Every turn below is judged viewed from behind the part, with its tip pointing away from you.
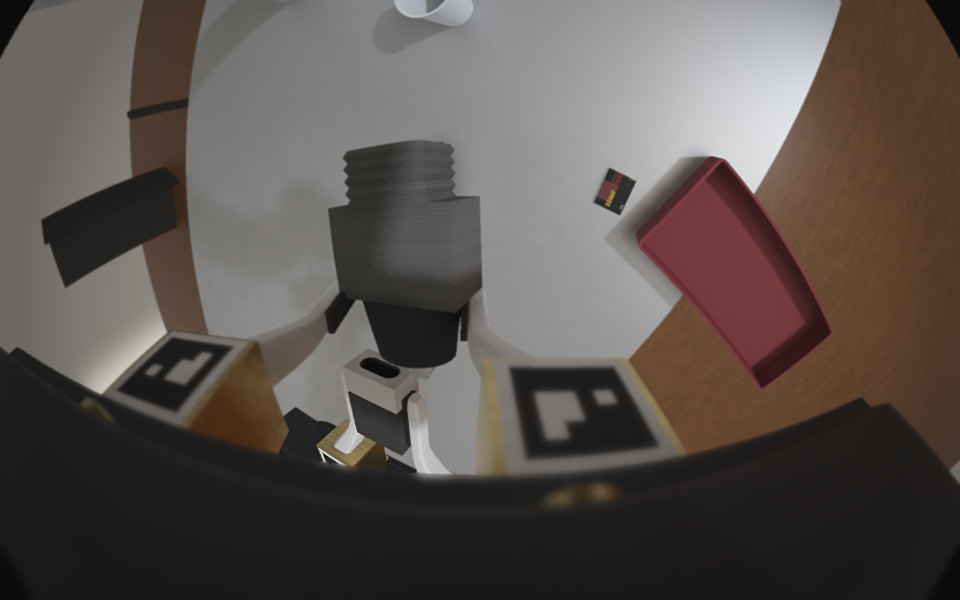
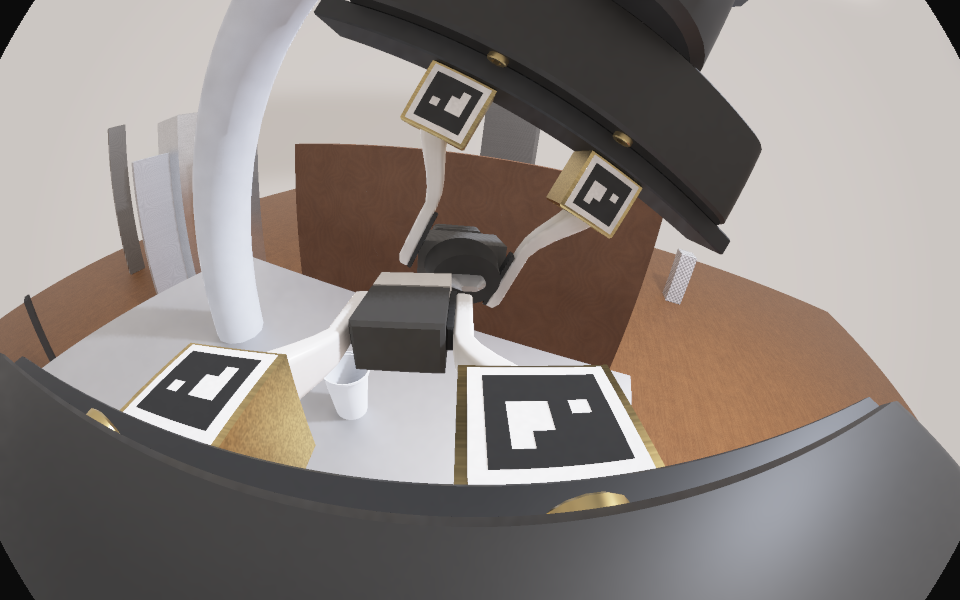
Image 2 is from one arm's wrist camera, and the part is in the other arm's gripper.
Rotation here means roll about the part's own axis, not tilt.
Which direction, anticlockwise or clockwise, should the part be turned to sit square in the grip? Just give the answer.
Anticlockwise

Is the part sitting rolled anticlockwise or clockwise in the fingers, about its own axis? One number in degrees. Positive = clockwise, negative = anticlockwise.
22
